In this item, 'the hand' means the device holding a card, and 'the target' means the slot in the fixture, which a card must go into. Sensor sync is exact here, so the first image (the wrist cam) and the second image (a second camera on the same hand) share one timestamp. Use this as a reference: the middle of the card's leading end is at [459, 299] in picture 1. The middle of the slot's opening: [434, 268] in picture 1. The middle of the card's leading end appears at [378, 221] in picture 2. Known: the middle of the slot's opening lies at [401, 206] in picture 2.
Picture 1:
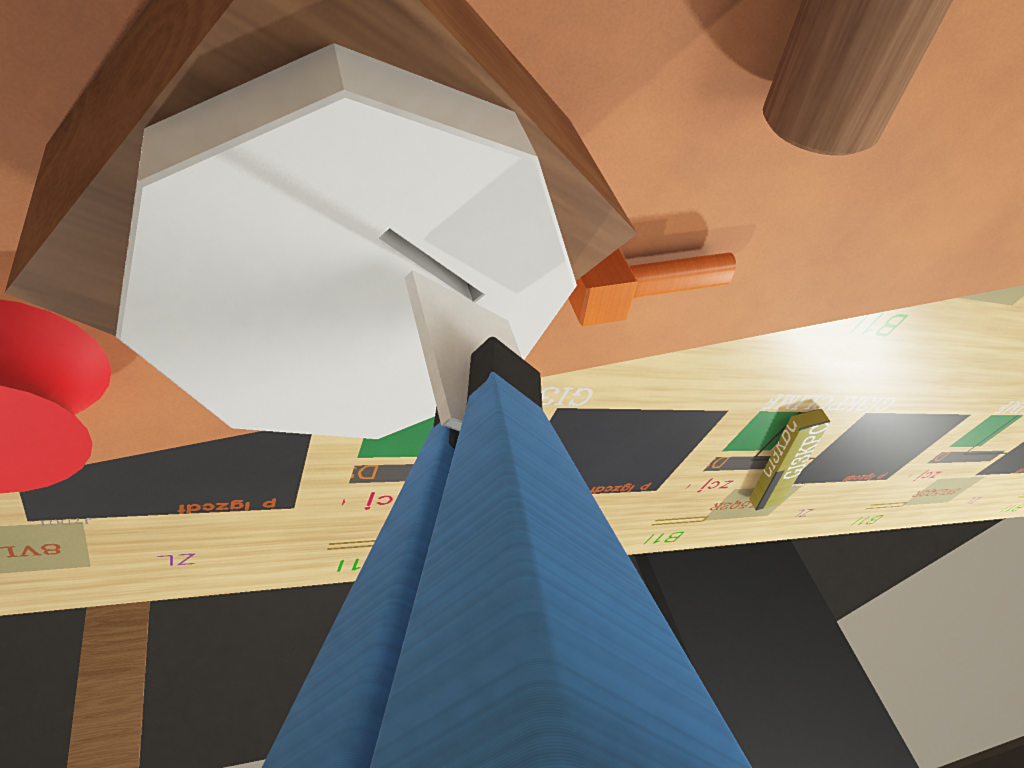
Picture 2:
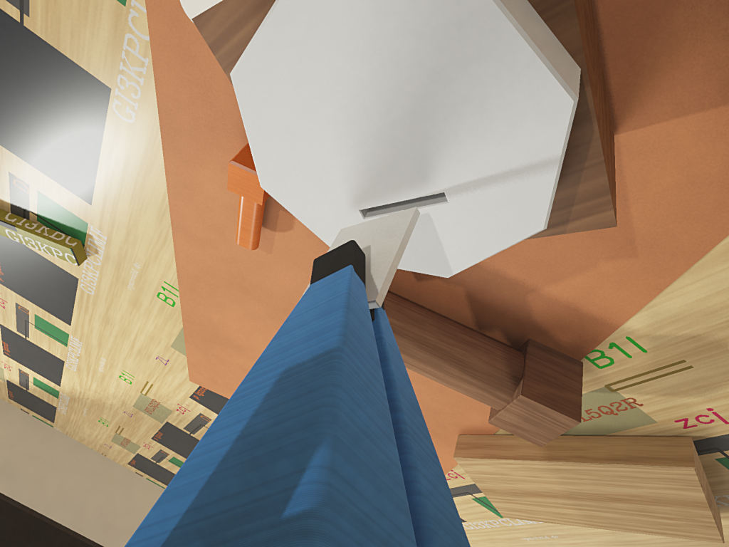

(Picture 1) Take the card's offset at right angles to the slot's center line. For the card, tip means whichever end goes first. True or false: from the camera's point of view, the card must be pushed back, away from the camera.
False
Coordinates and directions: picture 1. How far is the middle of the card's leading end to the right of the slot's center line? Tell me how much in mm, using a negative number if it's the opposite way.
2.7
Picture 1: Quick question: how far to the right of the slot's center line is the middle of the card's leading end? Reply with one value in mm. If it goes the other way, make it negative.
2.7
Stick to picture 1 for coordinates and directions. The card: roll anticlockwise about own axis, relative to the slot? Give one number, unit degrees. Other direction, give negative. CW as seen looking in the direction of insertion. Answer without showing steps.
5
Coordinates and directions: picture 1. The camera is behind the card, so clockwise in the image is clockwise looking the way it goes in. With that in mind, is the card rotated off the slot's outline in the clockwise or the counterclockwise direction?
It's rotated off in the counterclockwise direction.
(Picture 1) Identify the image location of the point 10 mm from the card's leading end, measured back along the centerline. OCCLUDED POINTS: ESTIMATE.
[471, 339]
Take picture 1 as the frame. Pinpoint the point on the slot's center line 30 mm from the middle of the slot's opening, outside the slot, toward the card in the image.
[471, 396]
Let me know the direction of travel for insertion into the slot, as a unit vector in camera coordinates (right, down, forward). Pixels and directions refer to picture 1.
[-0.26, -0.76, 0.60]
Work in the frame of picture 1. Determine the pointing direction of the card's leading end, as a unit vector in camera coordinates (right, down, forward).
[-0.26, -0.76, 0.60]
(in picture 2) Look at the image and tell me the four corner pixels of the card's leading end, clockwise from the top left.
[341, 228], [416, 206], [420, 212], [345, 234]
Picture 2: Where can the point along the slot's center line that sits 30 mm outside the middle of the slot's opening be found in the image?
[363, 287]
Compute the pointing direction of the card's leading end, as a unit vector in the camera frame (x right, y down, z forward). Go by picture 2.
[0.33, -0.68, 0.65]
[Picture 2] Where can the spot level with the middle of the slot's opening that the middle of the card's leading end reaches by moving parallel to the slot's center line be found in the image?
[384, 209]
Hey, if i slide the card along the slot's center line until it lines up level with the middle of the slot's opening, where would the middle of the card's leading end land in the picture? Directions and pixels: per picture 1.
[453, 282]
